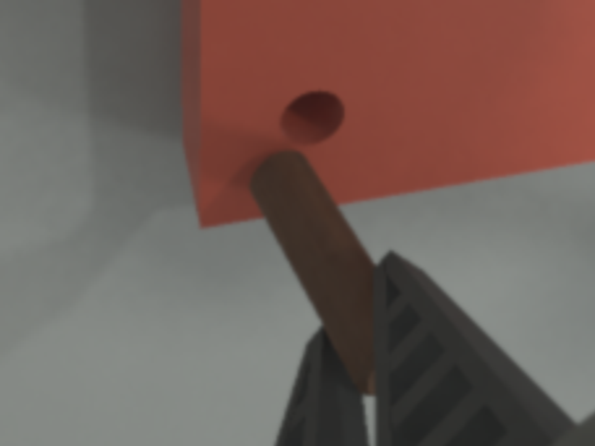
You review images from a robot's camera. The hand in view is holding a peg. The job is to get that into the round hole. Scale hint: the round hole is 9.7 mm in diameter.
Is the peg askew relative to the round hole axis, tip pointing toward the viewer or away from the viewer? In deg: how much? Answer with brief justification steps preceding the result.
If it were straight, the peg would be seen about 44° from end-on
It's seen about 48° from end-on
Its rear end leans 48 - 44 = 4° away from the viewer, so its tip points toward the viewer
So: 4° toward
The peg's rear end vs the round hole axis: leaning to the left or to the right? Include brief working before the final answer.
Tip at [277, 172]
20 mm back along its center line: [337, 274]
If it were straight, that would be at [312, 279]
The difference has a component of 25.7 px to the right
At about 7.98 px/mm, that's 25.7 / 7.98 = 3.2 mm
Its rear end leans asin(3.2 / 20) = 9° that way, so its tip points to the left
So: right
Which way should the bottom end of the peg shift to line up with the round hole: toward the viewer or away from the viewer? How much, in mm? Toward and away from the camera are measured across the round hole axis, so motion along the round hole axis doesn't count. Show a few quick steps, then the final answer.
Tip at [277, 172], round hole at [312, 118]
Gap along the axis ≈ 0.8 mm
Pushed straight in, it lands at [275, 168]
Its miss has a component of 32.8 px away from the viewer
Scale that way ≈ 5.23 px/mm
Offset = 32.8 / 5.23 = 6.3 mm
So: 6.3 mm toward
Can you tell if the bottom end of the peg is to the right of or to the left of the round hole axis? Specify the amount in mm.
7.4 mm left
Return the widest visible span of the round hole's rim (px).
68
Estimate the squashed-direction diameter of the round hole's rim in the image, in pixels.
51
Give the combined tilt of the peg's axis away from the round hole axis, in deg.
10
